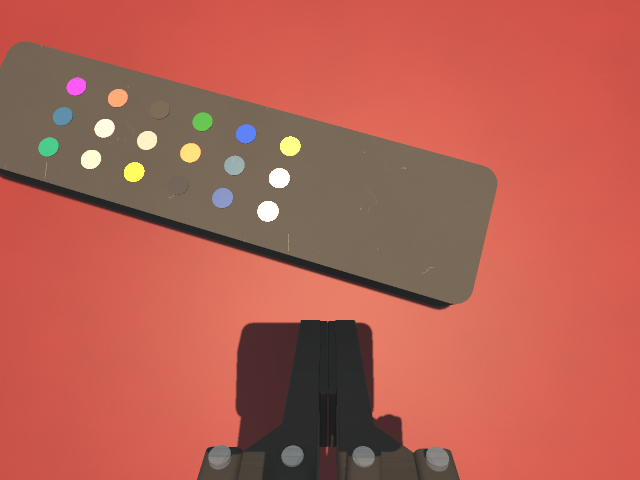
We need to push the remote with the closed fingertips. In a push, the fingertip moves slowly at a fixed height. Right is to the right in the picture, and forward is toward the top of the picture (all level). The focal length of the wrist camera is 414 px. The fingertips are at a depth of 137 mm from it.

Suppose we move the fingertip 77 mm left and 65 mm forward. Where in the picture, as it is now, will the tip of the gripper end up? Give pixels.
(116, 160)

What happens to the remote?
It slides, and turns clockwise by about 10° (seen from above).
